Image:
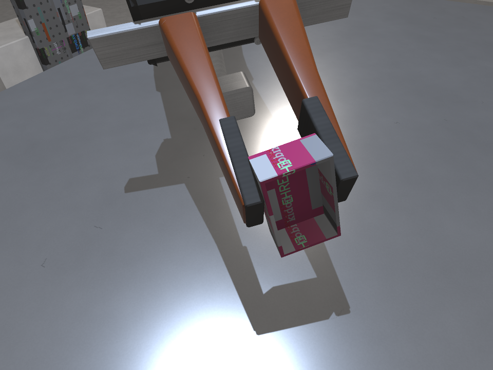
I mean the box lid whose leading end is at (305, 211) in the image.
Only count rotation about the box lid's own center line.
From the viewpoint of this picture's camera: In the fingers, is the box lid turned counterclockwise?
Yes
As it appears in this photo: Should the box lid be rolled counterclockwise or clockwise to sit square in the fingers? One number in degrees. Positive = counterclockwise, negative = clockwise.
-6
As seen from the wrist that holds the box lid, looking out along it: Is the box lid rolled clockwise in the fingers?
Yes
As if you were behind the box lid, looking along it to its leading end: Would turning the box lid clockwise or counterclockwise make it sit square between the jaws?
Counterclockwise
